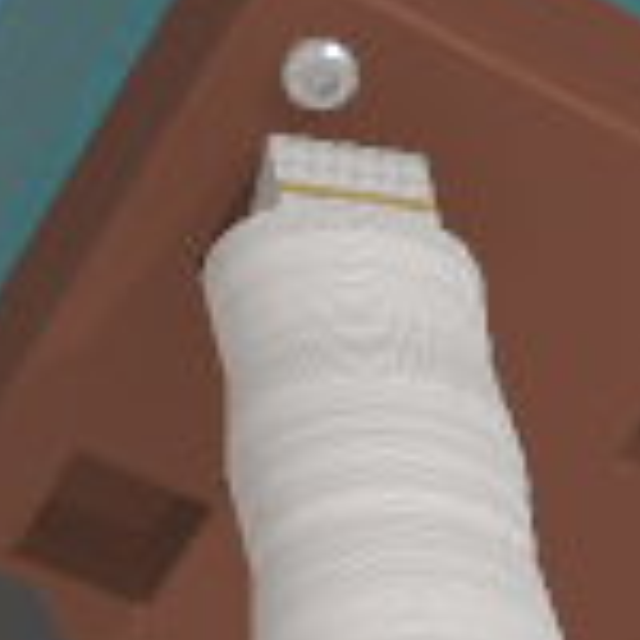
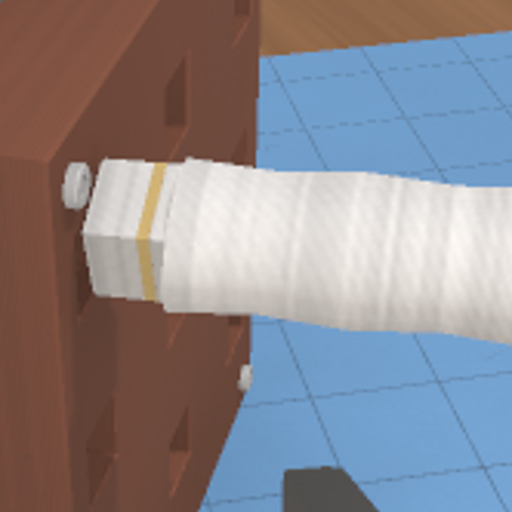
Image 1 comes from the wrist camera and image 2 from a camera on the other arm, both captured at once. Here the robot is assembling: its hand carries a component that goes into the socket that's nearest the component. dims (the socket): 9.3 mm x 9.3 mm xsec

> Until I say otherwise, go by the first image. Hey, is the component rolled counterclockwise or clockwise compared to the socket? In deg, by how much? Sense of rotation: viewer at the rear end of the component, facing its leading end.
17° counterclockwise
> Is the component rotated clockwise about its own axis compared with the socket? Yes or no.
no
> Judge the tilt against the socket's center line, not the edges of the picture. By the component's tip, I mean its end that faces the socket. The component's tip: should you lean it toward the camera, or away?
away
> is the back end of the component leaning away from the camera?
yes
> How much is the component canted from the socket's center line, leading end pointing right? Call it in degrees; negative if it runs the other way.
-4
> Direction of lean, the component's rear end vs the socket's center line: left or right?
right
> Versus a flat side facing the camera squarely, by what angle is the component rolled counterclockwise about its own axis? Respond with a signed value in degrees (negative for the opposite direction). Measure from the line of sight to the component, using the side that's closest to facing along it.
-20
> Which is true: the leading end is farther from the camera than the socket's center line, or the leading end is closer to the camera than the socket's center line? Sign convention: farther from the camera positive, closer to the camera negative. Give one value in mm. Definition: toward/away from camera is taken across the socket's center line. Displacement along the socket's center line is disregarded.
-2.8
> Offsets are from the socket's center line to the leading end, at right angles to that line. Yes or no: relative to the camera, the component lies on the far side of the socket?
No
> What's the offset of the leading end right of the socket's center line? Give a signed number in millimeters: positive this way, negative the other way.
1.5
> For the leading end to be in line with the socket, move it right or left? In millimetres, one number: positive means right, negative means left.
-1.5
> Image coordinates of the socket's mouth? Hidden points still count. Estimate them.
(305, 241)
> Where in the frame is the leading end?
(330, 206)
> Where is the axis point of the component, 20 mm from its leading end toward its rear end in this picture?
(368, 420)
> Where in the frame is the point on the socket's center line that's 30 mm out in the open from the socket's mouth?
(317, 562)
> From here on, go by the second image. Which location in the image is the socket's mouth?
(93, 253)
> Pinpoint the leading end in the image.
(97, 227)
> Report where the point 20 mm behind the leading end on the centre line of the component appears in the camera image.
(311, 246)
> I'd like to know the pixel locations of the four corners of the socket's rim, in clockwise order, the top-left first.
(106, 186), (110, 267), (80, 320), (75, 238)
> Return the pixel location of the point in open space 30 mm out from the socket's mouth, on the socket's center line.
(409, 300)
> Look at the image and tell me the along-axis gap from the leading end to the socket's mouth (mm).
0.6
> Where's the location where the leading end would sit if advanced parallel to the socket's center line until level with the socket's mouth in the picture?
(91, 226)
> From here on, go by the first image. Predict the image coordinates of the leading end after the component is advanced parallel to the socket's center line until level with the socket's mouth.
(329, 200)
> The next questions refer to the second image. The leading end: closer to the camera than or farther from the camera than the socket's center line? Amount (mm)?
1.9 mm closer
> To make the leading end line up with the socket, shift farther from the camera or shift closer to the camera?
farther
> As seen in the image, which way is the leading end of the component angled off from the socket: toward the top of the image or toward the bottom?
bottom
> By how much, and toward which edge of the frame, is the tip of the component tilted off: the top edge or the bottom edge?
3° toward the bottom edge
